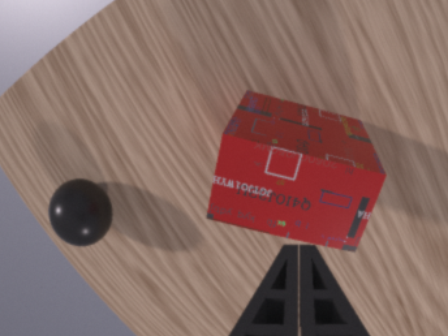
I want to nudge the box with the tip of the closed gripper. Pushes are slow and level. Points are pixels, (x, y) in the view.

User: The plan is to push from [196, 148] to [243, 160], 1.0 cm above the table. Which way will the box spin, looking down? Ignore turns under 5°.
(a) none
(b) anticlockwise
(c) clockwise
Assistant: b
